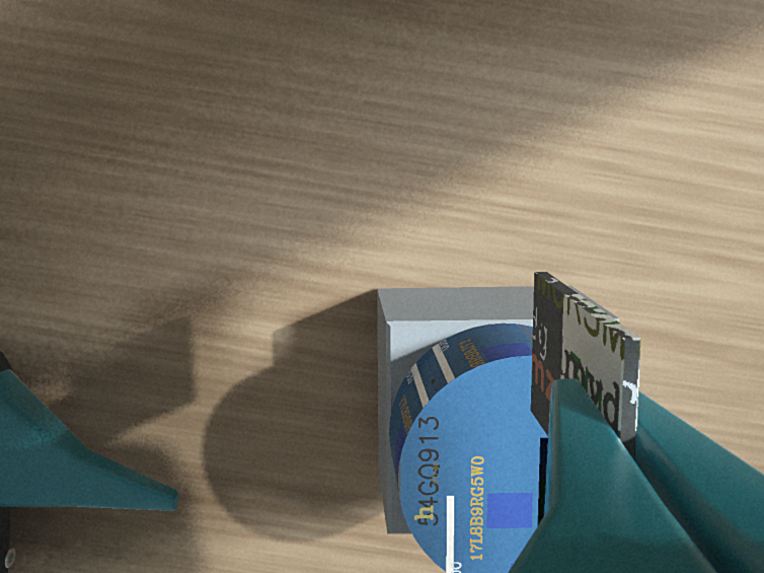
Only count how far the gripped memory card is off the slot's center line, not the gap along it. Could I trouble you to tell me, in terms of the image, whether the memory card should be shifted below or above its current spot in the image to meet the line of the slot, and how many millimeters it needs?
Below, 41.5 mm
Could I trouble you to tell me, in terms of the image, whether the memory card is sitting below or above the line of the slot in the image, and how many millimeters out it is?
Above, 41.5 mm
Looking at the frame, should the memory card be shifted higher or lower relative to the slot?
Lower
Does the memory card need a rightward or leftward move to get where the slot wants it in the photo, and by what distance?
Rightward, 11.0 mm
